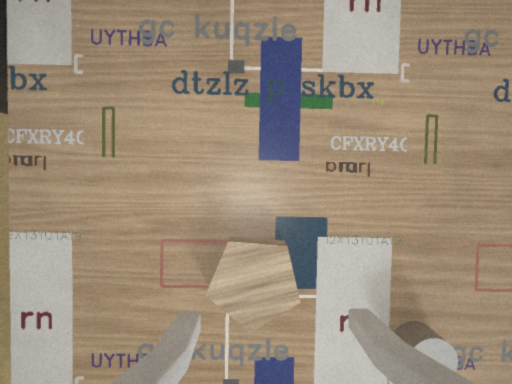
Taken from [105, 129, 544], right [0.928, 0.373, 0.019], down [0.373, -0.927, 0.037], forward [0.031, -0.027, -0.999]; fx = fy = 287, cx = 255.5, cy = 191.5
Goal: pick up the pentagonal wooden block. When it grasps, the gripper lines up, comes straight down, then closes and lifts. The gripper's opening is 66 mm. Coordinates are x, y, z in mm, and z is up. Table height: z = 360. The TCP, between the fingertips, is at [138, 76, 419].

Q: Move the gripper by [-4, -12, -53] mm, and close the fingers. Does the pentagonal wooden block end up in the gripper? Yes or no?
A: Yes

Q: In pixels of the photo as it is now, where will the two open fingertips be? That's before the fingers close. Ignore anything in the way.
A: [202, 296] and [307, 294]

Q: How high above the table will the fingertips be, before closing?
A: 6 mm

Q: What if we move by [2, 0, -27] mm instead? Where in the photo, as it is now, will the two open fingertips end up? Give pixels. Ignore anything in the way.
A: [213, 299] and [335, 297]

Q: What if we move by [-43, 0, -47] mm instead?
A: [147, 258] and [256, 256]

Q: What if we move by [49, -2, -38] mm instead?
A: [289, 323] and [402, 320]

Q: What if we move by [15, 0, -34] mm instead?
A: [235, 302] and [351, 299]

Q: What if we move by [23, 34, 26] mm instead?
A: [283, 293] and [467, 289]

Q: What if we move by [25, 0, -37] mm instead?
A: [252, 306] and [365, 303]
